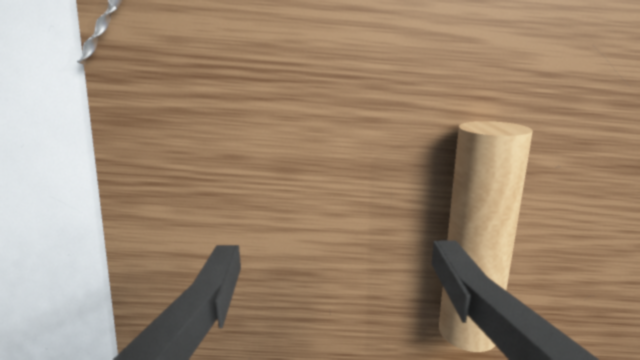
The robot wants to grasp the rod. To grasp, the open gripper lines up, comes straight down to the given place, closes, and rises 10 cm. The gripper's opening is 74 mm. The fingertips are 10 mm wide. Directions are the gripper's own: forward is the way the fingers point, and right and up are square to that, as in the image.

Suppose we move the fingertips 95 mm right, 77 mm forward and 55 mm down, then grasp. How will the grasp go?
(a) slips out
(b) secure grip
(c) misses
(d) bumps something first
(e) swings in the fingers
b

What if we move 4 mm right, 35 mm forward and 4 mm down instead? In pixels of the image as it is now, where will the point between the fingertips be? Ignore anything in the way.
(340, 223)

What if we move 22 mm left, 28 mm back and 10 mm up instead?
(270, 272)
